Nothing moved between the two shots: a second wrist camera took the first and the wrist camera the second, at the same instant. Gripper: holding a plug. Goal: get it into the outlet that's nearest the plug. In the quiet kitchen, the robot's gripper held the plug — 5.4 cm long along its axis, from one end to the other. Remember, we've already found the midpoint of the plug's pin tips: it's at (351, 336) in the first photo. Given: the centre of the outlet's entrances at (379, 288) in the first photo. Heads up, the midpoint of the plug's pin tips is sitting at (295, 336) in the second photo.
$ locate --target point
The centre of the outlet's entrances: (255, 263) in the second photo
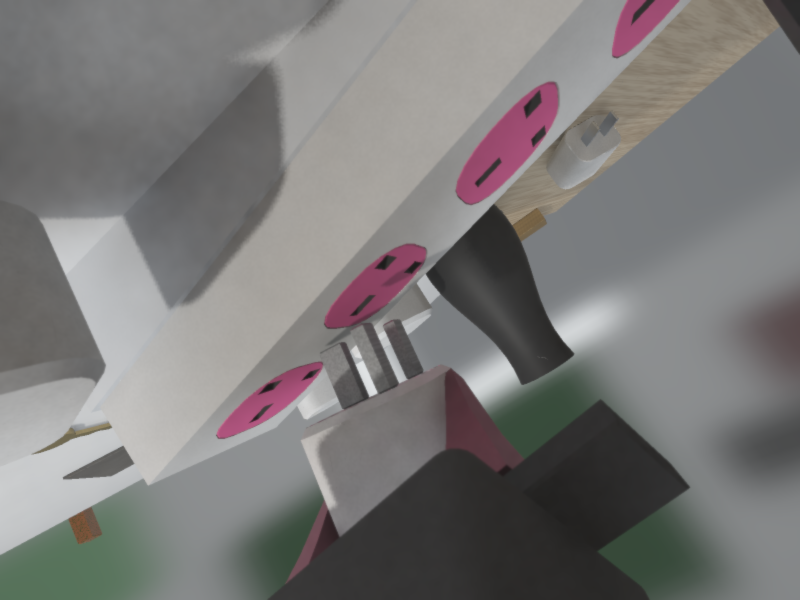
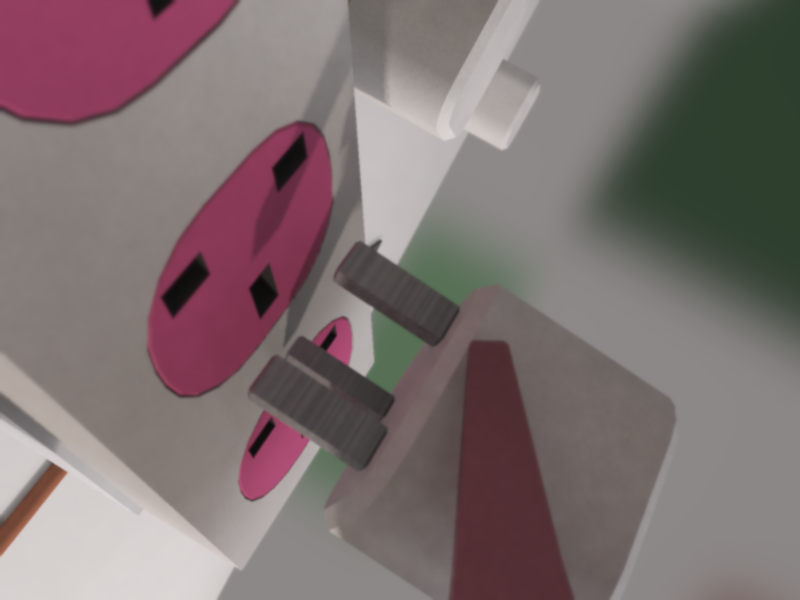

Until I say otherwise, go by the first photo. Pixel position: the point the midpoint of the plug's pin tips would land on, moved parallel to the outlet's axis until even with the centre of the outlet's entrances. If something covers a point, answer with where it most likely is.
(342, 326)
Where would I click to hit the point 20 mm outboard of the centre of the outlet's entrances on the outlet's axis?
(423, 338)
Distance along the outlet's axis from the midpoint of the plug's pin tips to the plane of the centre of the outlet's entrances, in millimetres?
4.3 mm
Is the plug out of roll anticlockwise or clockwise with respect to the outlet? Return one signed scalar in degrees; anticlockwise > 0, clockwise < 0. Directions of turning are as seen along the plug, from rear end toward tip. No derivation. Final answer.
0
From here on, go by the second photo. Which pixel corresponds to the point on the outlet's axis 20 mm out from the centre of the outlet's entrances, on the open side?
(382, 324)
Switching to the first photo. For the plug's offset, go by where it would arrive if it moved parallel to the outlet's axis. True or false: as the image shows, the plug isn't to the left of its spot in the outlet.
False
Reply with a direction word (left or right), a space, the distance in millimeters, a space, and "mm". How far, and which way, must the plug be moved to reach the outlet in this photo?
right 15.7 mm
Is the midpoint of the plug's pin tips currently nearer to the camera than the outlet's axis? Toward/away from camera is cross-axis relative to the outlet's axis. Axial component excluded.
No
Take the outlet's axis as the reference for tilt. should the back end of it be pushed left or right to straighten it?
right
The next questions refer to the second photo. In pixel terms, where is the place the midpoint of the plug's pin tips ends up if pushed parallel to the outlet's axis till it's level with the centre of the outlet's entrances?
(272, 324)
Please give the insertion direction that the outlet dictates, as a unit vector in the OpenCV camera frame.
[-0.87, -0.41, 0.25]
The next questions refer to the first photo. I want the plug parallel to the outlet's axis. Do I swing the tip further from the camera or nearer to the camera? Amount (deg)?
6° further
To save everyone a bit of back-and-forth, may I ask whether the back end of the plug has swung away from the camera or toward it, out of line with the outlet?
Away
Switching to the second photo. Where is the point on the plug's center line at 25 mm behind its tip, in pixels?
(429, 424)
